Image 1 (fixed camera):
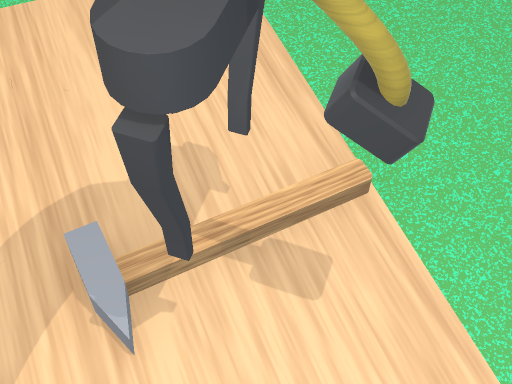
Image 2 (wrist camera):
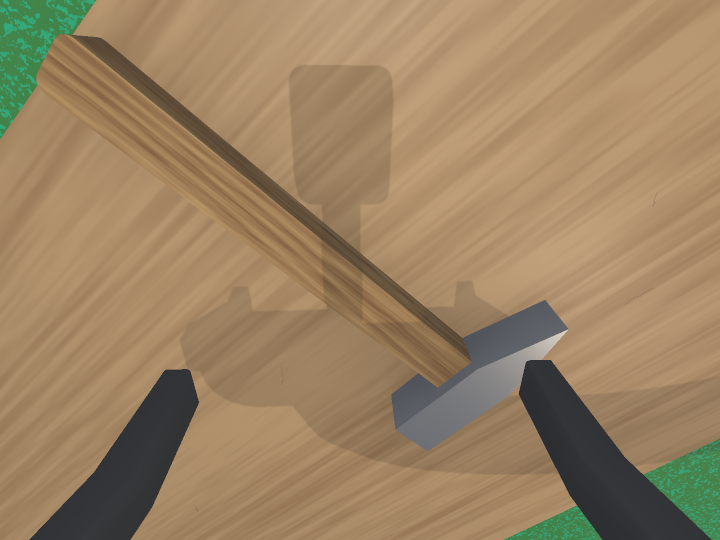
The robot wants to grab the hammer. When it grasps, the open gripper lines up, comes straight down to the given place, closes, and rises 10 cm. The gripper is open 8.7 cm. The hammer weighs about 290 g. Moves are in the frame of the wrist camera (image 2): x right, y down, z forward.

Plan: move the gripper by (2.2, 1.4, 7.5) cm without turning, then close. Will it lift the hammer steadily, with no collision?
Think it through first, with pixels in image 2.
Open fingertips: (311, 369) and (503, 364)
Their height above the table: 1.0 cm
Way in: a finger hits the hammer at (528, 370).
Answer: No
